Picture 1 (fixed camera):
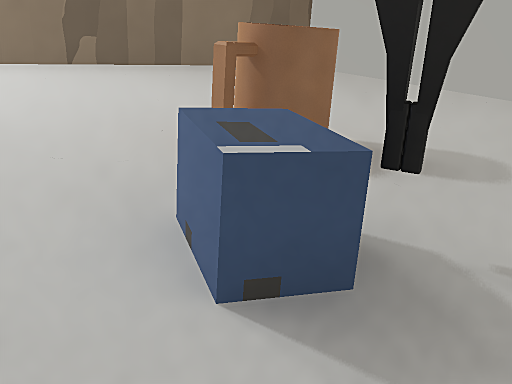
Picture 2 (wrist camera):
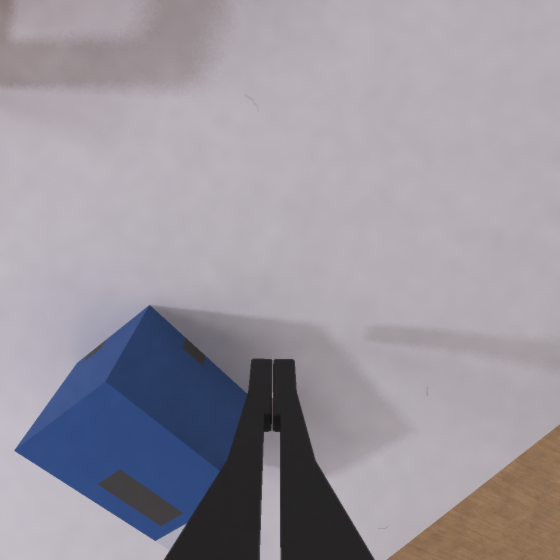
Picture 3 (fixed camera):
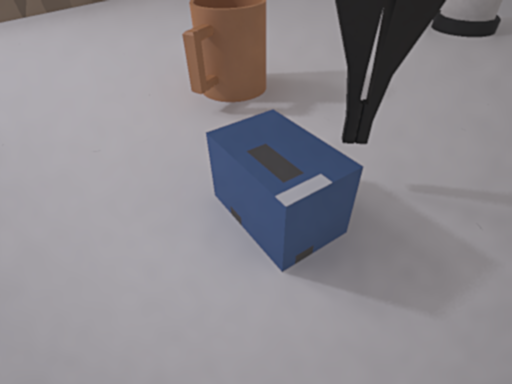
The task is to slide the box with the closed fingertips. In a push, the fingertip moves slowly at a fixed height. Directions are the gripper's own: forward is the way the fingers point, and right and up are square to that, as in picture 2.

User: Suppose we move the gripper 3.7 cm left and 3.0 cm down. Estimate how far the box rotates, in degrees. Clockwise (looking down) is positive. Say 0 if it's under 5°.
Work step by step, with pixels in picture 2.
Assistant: The push goes from (272, 366) to (179, 425).
In picture 2, it goes mostly left.
The center of mass is at (159, 425). Projected to the push's height, it's at (154, 439).
The push's line passes through the center of mass.
Pushing left, through the center of mass, slides it with almost no turn.
Answer: 0

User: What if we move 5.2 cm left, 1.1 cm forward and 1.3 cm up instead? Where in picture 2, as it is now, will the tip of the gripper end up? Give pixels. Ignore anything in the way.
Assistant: (135, 318)

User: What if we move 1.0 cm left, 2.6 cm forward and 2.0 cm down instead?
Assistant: (250, 364)
